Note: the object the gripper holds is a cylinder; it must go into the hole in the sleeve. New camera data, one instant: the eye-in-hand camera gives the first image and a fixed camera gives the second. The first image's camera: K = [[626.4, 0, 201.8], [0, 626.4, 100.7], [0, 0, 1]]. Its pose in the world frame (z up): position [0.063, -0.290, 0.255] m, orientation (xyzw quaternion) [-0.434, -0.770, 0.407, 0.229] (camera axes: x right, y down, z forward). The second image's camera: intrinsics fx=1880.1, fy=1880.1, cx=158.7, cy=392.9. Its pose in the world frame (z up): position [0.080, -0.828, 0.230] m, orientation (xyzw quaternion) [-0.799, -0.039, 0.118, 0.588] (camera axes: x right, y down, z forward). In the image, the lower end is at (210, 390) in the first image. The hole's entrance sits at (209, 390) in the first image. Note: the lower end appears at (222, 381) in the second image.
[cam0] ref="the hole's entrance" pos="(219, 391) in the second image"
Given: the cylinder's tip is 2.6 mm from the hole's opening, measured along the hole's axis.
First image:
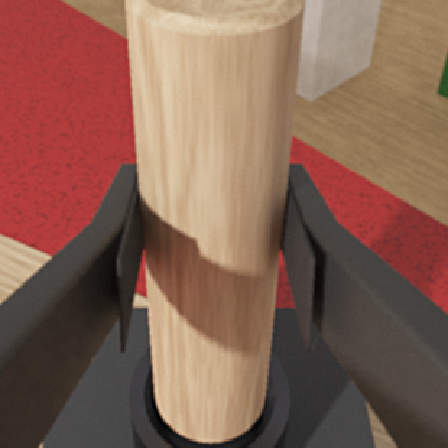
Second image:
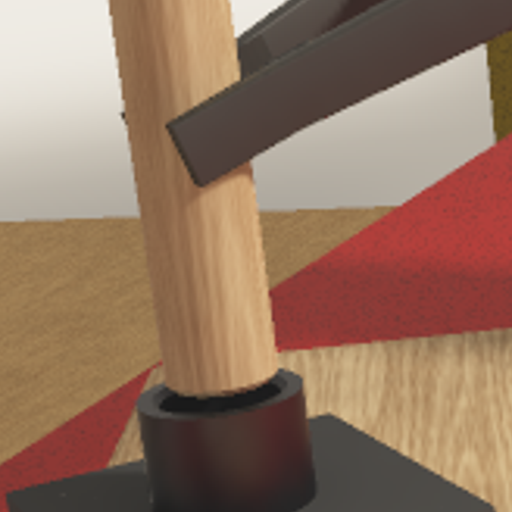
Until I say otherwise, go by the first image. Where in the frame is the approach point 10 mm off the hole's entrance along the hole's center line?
(209, 370)

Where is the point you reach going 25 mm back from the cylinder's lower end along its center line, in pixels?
(210, 336)

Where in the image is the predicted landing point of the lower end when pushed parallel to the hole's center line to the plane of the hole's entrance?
(210, 395)

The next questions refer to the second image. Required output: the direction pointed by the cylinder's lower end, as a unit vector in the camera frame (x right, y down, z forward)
[0.14, 0.95, 0.28]

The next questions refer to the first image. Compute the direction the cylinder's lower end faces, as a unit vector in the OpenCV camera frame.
[0.00, 0.83, 0.56]

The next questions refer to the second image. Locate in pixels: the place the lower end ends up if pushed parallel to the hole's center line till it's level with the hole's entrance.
(223, 390)

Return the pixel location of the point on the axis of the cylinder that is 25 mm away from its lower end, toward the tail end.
(210, 294)

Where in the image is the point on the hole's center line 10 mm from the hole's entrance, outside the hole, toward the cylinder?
(214, 357)

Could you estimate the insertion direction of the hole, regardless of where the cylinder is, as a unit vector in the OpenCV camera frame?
[0.14, 0.95, 0.28]

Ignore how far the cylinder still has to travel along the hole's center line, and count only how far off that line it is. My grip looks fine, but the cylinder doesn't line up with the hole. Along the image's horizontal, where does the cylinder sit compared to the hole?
To the right of it.
